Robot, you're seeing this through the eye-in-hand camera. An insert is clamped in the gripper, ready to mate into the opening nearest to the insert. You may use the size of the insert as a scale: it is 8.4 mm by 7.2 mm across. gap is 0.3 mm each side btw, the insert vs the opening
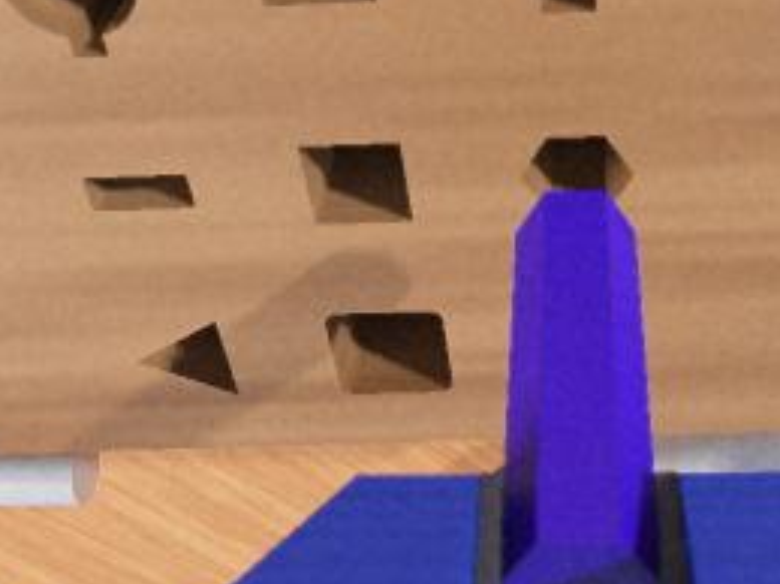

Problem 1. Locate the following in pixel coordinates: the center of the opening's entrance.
(577, 176)

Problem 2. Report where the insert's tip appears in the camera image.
(575, 231)

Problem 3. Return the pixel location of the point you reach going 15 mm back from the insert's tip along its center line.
(577, 399)

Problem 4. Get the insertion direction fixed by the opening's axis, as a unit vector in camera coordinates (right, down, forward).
[0.01, -0.59, 0.81]

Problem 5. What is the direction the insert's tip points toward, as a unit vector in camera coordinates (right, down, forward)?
[0.01, -0.59, 0.81]

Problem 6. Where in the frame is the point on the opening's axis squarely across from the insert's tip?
(578, 273)

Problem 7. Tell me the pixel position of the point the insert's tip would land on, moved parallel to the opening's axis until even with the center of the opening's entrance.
(574, 136)

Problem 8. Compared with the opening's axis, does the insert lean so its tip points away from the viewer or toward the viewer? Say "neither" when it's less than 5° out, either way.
neither

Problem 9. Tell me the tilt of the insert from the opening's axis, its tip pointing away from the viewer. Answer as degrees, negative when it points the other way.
0

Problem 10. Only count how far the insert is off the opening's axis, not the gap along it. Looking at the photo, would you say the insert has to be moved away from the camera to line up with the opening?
Yes

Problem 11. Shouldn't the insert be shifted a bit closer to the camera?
No

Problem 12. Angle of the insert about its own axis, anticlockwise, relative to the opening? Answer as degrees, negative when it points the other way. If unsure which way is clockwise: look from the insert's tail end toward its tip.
-2

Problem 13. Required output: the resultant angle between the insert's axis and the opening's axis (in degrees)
0
